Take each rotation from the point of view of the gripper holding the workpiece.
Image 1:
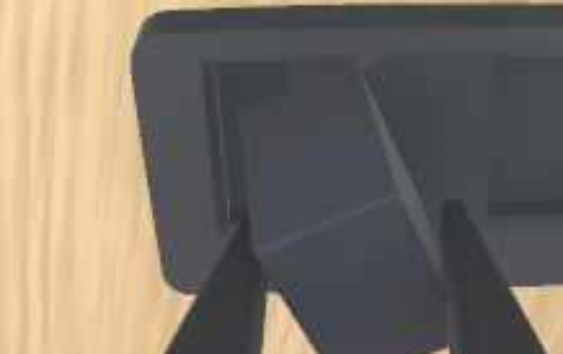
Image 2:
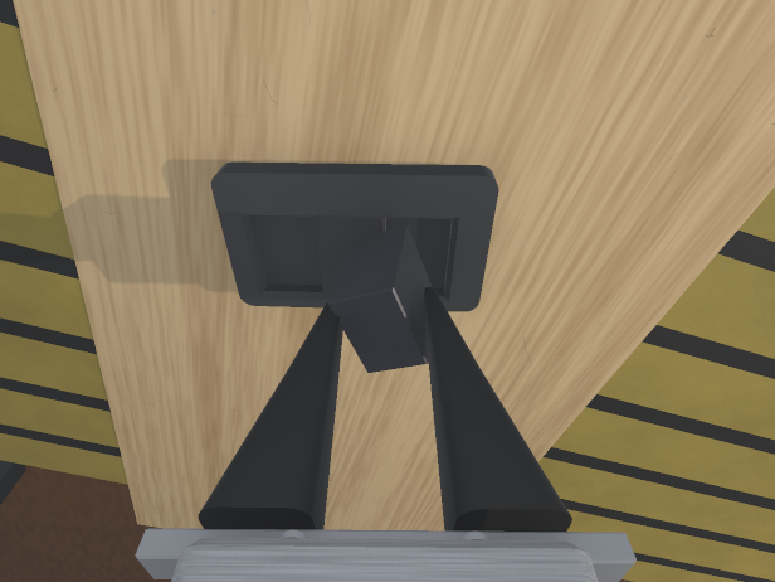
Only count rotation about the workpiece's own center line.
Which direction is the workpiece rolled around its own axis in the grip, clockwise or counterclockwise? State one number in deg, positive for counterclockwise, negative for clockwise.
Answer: 22

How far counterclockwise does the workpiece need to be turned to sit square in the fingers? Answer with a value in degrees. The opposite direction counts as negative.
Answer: -22
